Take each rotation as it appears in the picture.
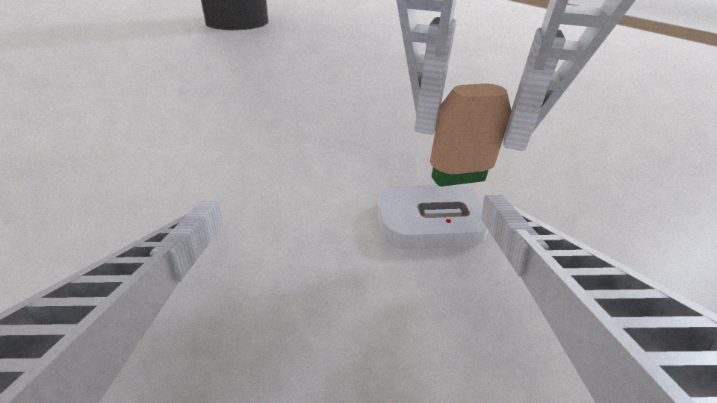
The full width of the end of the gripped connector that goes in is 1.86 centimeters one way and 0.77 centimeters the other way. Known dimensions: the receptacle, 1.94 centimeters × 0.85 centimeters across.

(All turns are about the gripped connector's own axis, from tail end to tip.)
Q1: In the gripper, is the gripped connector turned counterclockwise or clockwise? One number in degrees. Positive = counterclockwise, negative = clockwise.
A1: 32
